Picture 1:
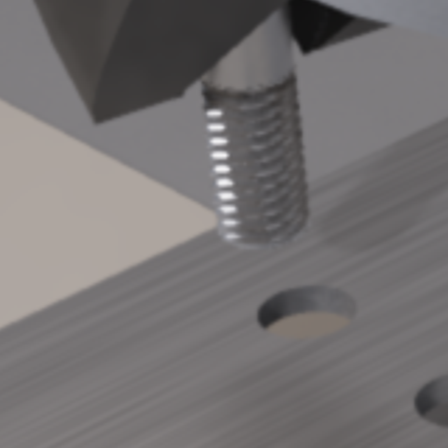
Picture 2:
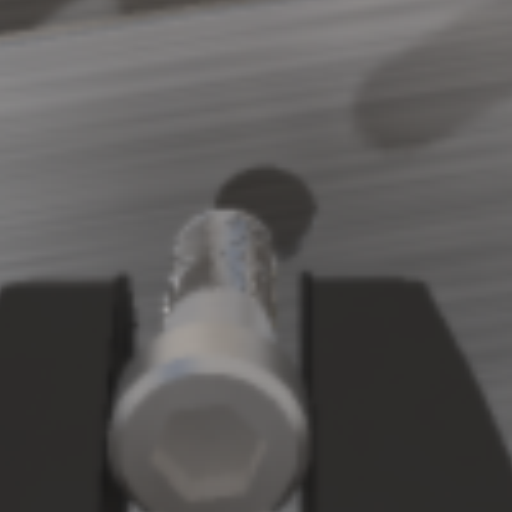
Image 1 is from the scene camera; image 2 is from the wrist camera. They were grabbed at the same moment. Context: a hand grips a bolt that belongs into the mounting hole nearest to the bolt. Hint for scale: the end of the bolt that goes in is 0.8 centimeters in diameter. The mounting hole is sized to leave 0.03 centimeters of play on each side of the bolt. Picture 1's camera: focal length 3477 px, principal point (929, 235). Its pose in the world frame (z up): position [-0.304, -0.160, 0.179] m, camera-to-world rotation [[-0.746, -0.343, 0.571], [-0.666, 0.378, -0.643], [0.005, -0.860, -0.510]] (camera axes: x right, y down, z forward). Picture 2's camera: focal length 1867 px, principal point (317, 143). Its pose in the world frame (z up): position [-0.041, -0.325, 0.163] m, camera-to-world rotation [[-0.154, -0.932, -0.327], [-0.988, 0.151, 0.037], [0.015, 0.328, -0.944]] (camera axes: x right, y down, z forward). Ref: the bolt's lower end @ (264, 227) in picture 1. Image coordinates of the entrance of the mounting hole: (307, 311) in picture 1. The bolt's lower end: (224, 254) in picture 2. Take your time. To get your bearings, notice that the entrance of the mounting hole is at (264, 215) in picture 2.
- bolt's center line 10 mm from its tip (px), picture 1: (253, 123)
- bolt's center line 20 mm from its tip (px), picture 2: (215, 370)
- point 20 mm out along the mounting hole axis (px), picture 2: (261, 318)
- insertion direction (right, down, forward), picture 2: [-0.02, -0.33, 0.94]
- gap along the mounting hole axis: 9 mm
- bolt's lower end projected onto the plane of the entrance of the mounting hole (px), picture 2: (228, 210)
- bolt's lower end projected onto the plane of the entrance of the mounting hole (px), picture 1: (274, 320)
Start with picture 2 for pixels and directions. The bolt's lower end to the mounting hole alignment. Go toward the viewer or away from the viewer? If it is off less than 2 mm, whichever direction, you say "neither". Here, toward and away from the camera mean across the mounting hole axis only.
neither
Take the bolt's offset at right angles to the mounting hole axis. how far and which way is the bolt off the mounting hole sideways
3 mm left
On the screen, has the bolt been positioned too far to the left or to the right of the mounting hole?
It has been positioned too far to the left.
